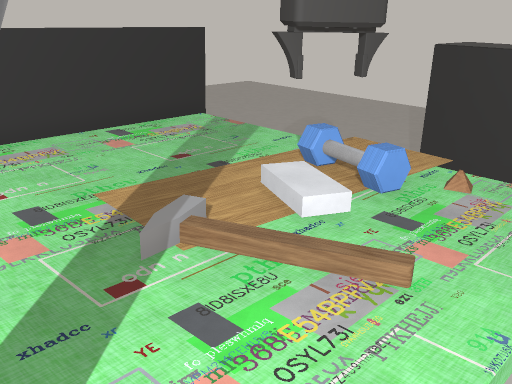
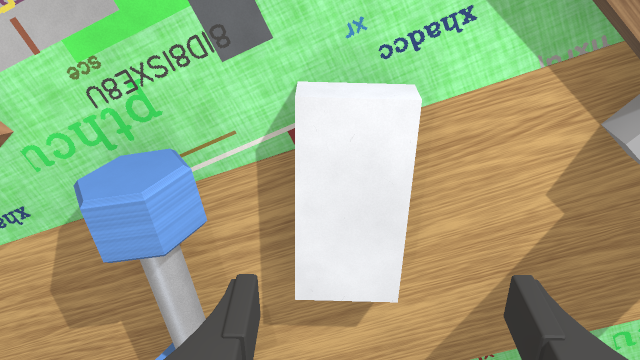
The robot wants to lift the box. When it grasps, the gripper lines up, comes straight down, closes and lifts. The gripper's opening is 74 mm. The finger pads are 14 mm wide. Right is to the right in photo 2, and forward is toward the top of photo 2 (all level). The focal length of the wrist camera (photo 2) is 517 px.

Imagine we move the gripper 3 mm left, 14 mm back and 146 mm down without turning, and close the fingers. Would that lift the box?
Yes

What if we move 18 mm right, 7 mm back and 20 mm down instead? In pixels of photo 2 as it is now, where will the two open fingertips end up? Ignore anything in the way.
[319, 274] and [538, 274]
